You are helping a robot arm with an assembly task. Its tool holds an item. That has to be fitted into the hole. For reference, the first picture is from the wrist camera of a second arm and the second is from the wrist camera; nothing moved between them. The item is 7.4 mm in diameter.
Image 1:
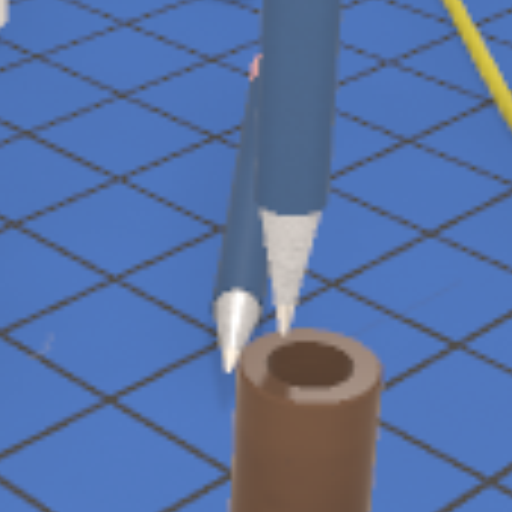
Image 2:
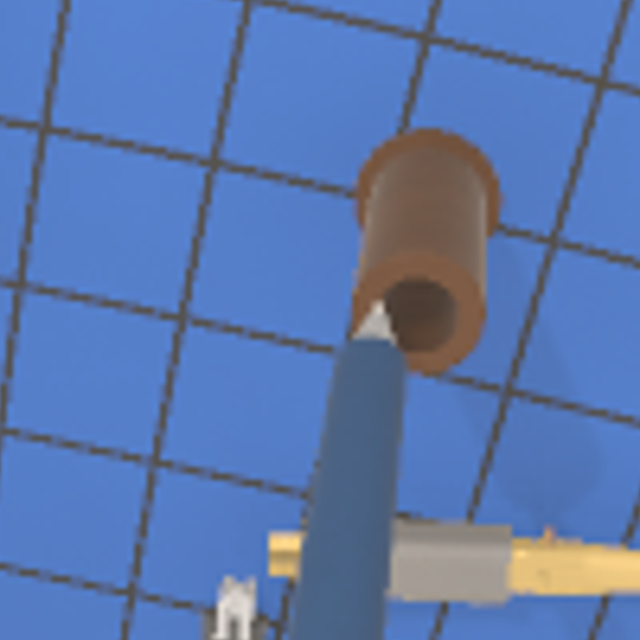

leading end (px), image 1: (283, 333)
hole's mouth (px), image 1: (310, 364)
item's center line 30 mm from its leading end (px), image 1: (298, 66)
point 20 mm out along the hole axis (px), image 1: (322, 189)
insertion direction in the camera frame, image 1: [0.01, 0.88, 0.48]
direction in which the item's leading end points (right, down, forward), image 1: [0.02, 0.87, 0.49]
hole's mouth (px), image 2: (417, 316)
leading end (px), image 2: (379, 305)
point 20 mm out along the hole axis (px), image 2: (411, 397)
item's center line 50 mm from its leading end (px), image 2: (346, 552)
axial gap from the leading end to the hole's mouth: 1 mm
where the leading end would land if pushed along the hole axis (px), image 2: (380, 300)
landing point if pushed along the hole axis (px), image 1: (282, 344)
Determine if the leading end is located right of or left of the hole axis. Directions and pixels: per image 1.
left
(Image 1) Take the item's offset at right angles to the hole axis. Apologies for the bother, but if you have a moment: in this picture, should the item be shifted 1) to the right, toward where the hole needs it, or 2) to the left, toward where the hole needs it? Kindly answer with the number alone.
1
